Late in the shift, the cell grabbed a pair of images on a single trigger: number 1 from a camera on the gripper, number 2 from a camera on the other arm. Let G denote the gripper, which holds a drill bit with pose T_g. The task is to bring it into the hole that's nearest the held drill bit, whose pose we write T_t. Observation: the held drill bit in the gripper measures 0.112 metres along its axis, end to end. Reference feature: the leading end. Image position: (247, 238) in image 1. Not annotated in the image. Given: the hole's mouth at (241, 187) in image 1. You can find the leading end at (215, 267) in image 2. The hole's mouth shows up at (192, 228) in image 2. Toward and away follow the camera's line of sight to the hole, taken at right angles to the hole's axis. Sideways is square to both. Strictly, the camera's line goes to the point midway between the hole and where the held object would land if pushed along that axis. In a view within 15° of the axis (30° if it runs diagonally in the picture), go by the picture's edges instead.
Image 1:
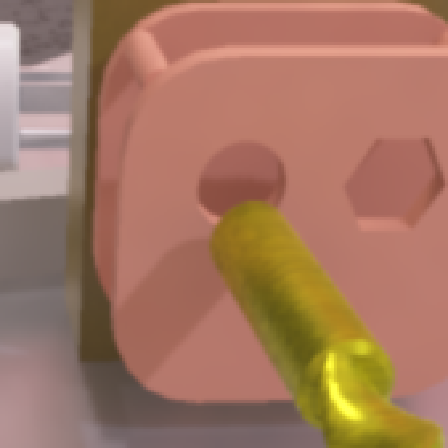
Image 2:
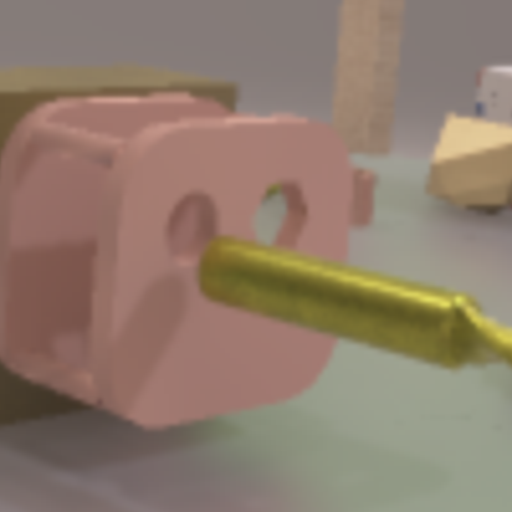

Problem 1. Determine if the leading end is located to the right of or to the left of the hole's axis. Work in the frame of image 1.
Left
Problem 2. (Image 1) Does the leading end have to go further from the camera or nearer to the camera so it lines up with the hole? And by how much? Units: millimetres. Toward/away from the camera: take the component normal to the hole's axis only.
Nearer, 5.0 mm
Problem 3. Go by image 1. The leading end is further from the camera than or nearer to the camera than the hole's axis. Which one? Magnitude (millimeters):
Further, 5.0 mm
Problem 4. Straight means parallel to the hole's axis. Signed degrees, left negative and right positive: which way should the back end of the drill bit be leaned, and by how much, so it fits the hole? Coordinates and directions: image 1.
-2°
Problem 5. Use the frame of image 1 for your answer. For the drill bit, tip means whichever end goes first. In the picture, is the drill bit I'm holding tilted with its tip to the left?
Yes
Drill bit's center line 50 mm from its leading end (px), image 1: (347, 390)
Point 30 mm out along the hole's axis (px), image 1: (285, 264)
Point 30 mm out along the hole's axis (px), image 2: (325, 265)
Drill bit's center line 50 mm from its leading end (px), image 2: (465, 333)
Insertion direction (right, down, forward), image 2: [-0.62, -0.12, 0.78]
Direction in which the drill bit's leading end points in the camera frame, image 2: [-0.65, -0.11, 0.75]
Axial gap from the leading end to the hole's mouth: 5.7 mm
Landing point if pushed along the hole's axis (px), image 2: (191, 260)
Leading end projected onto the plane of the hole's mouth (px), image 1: (240, 225)
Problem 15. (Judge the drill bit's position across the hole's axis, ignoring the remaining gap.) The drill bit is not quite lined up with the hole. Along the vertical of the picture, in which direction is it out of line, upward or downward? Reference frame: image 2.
Downward
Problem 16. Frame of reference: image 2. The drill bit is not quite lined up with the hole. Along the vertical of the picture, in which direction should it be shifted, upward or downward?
Upward
